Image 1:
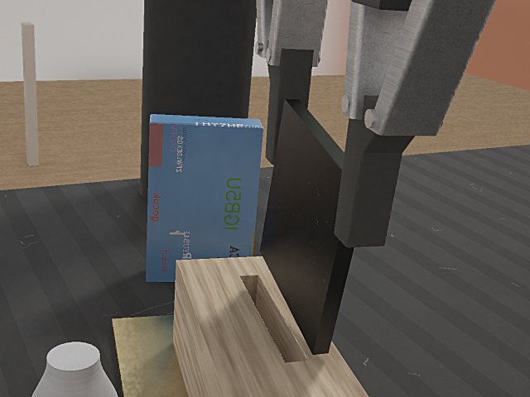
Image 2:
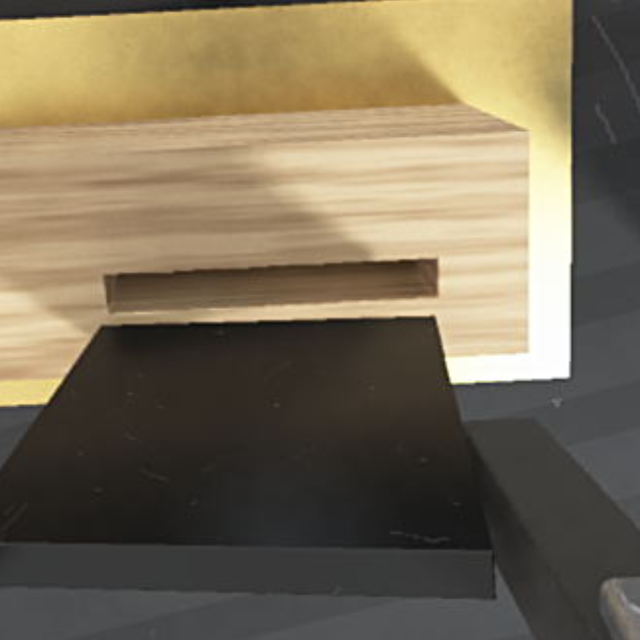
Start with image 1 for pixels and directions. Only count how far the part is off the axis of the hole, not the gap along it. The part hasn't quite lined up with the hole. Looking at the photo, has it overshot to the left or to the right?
It has overshot to the right.
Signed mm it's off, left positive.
-7 mm
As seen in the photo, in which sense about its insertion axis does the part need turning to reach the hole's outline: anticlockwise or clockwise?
clockwise
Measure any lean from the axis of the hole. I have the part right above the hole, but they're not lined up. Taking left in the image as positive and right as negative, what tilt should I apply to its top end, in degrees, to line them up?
4°
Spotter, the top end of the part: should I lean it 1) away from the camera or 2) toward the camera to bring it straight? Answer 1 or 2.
1
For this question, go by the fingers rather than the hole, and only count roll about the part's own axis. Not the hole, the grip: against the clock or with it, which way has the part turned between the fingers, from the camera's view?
against
